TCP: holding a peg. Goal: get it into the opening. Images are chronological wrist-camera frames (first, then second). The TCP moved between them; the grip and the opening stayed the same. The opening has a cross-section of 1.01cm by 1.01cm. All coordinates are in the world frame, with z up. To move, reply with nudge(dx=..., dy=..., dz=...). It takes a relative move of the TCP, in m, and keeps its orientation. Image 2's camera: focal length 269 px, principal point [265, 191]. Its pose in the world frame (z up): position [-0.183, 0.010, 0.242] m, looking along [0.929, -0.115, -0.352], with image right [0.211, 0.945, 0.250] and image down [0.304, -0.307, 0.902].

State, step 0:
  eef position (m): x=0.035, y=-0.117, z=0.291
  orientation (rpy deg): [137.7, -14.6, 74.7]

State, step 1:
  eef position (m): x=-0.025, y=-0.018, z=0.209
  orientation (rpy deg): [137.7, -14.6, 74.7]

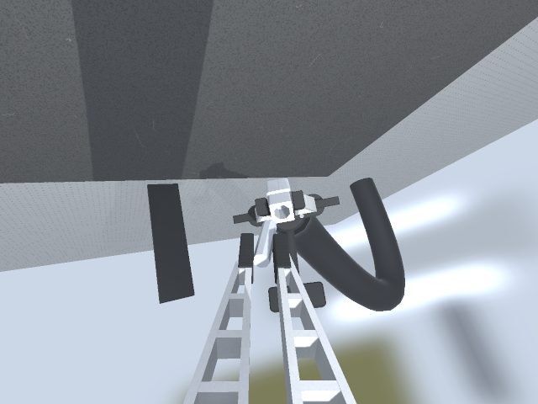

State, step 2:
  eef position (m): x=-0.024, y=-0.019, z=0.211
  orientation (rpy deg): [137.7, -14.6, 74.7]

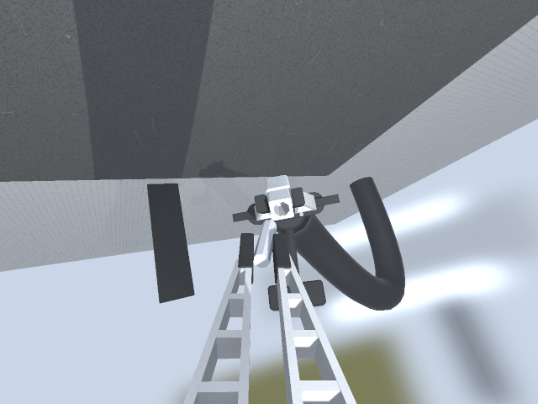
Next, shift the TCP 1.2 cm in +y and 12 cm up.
nudge(dx=0.000, dy=0.012, dz=0.120)

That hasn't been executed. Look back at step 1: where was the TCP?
x=-0.025, y=-0.018, z=0.209
